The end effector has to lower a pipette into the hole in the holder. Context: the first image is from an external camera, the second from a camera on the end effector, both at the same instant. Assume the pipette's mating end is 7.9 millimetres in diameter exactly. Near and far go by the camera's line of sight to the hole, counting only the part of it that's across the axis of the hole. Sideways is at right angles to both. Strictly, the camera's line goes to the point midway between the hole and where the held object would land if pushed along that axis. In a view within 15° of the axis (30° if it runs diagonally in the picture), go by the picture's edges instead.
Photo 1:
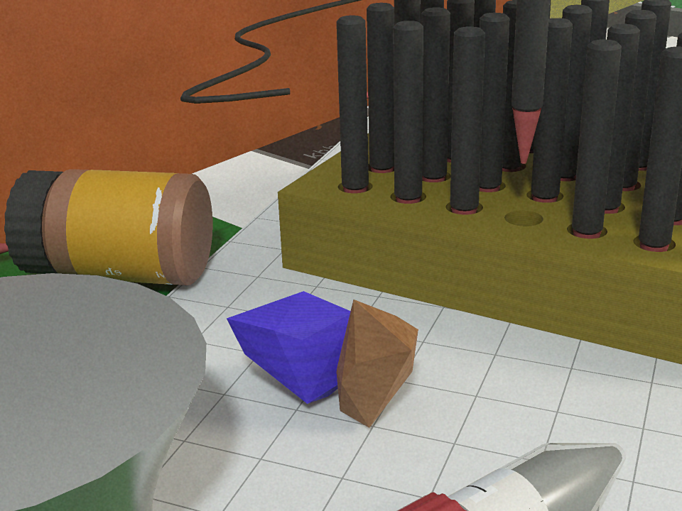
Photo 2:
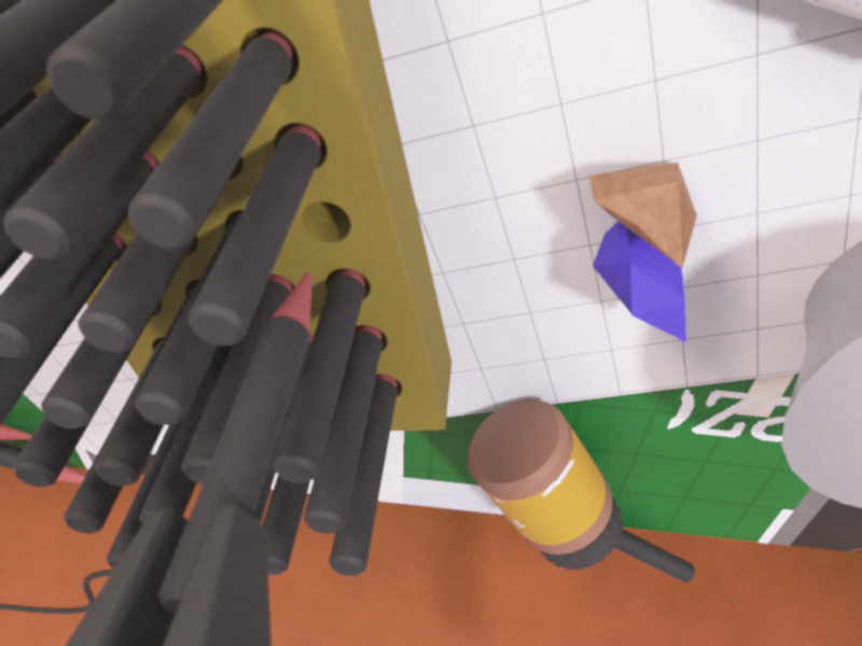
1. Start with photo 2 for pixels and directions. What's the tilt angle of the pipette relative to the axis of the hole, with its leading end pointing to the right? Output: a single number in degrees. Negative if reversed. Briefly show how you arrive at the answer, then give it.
Leading end at (308, 275)
50 mm back along its center line: (233, 482)
If it were straight, that would be at (234, 482)
The difference has a component of 0.6 px to the left
At about 6.59 px/mm, that's 0.6 / 6.59 = 0.1 mm
Its tail end leans asin(0.1 / 50) = 0° that way
Answer: 0
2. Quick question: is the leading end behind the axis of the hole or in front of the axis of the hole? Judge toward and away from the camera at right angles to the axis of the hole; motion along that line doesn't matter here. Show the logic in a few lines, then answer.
Photo 2: leading end at (308, 275), hole at (326, 222)
Photo 1: leading end at (523, 162), hole at (523, 218)
Let g be the gap along the axis, d the offset away from photo 2's camera, and s the offset to the right in photo 2
s ≈ 0.2 mm
In photo 2 it looks 11.6 mm out along the axis: 0.62 g + 0.79 d = 11.6
In photo 1 it looks 15.9 mm out along the axis: 0.91 g + 0.32 d - 0.26 s = 15.9
Solving: g = 17.1 mm, d = 1.3 mm
Answer: Behind
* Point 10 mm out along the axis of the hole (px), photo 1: (525, 186)
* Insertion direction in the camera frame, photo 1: [0.03, 0.89, 0.45]
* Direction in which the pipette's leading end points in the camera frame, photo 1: [0.03, 0.89, 0.45]
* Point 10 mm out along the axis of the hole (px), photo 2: (316, 249)
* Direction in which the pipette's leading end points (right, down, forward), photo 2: [0.10, -0.69, 0.72]
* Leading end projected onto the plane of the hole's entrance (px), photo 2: (325, 227)
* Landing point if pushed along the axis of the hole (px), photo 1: (520, 216)
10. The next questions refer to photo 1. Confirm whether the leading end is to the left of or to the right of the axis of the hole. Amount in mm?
Left, 1.0 mm
